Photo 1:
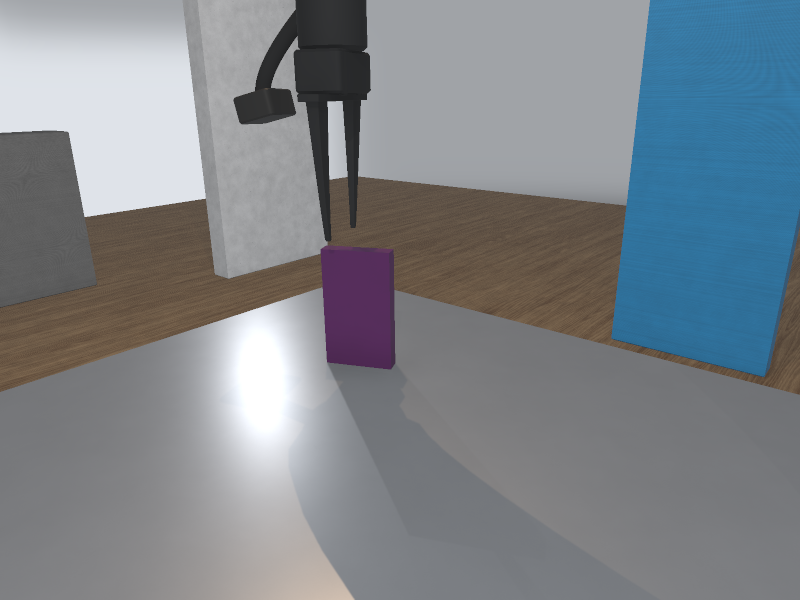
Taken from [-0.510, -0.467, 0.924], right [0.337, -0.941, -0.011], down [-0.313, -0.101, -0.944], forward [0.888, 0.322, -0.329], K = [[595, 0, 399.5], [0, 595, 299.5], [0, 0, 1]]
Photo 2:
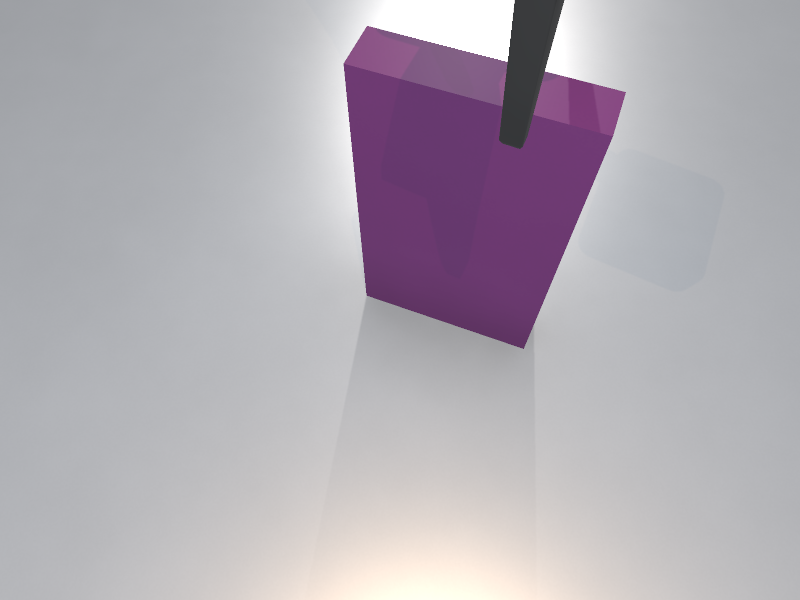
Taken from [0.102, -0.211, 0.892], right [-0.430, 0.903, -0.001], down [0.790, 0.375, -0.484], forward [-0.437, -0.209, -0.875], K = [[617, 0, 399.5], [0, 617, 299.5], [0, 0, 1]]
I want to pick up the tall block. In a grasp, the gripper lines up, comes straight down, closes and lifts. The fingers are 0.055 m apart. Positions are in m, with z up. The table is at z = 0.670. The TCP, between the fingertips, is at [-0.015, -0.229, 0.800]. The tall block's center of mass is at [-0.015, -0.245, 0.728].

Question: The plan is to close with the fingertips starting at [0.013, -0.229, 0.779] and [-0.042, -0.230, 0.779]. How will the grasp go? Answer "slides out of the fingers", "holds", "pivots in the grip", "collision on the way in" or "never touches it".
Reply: holds
